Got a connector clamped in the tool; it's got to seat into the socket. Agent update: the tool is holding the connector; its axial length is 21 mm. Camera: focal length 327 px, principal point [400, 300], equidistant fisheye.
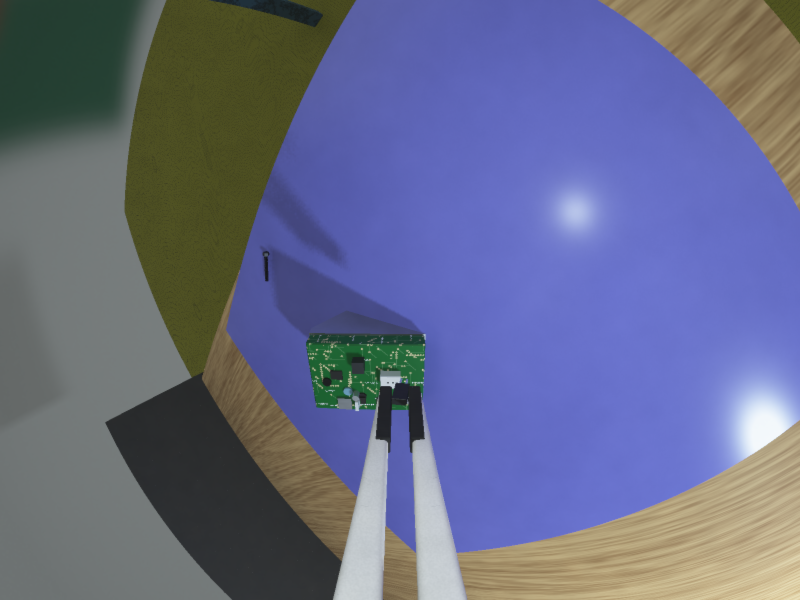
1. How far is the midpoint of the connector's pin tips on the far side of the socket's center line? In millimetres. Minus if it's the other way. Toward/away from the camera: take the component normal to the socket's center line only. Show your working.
Tip at [404, 379], socket at [390, 382]
Gap along the axis ≈ 30.3 mm
Pushed straight in, it lands at [403, 352]
Its miss has a component of 30.4 px closer to the camera
Scale that way ≈ 1.21 px/mm
Offset = 30.4 / 1.21 = 25.1 mm
Final answer: -25.1
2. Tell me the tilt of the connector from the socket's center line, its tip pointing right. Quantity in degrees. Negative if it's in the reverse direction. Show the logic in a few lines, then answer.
Tip at [404, 379]
20 mm back along its center line: [399, 401]
If it were straight, that would be at [404, 400]
The difference has a component of 5.5 px left
At about 1.88 px/mm, that's 5.5 / 1.88 = 2.9 mm
Its back end leans asin(2.9 / 20) = 8° that way, so its tip points right
Final answer: 8
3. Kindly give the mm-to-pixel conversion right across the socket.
1.4
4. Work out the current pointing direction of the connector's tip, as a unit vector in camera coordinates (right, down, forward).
[0.15, -0.38, 0.91]
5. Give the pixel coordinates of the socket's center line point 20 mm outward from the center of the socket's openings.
[389, 400]
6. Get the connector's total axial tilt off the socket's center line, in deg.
9 deg
